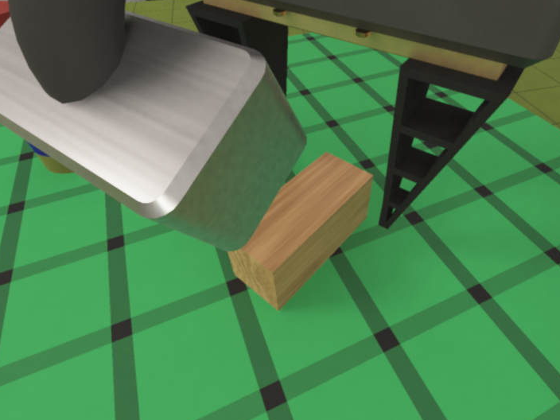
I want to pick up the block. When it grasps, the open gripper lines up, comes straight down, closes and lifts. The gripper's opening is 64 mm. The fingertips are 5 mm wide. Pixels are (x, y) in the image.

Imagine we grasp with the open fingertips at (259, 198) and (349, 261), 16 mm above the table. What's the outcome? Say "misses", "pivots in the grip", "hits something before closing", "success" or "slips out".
success
